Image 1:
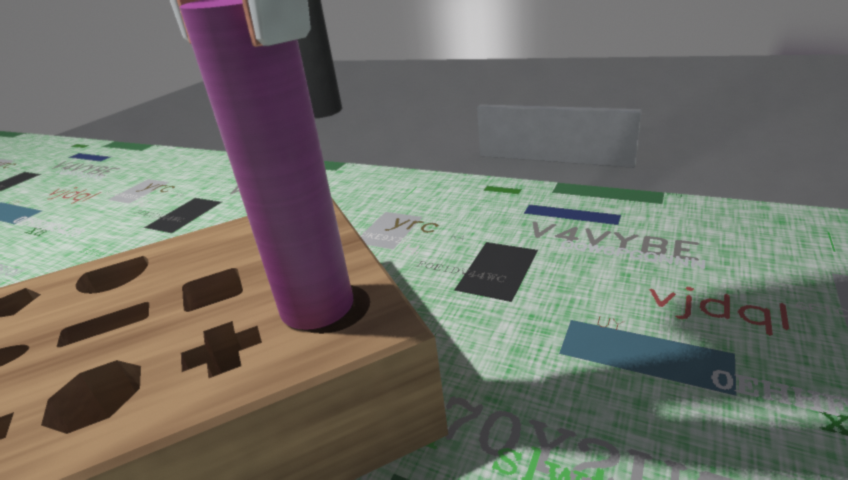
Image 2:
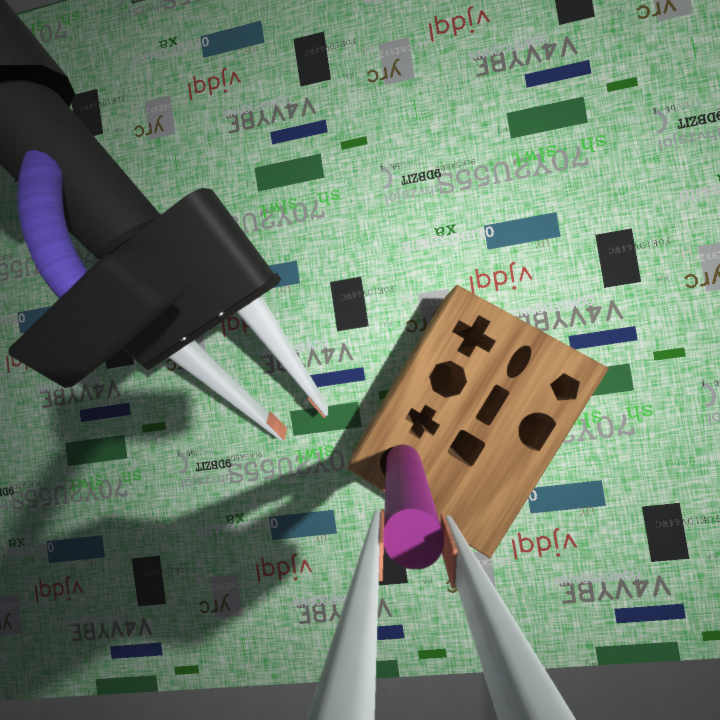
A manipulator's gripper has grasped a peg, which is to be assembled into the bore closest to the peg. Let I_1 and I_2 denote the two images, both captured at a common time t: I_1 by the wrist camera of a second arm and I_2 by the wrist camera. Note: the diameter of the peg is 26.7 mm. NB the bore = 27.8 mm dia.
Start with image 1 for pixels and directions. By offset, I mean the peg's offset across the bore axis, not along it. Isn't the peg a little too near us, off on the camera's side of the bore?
No
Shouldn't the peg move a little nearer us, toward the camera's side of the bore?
Yes
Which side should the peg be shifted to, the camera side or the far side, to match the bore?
The camera side, 3 mm.
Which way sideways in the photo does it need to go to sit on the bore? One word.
right
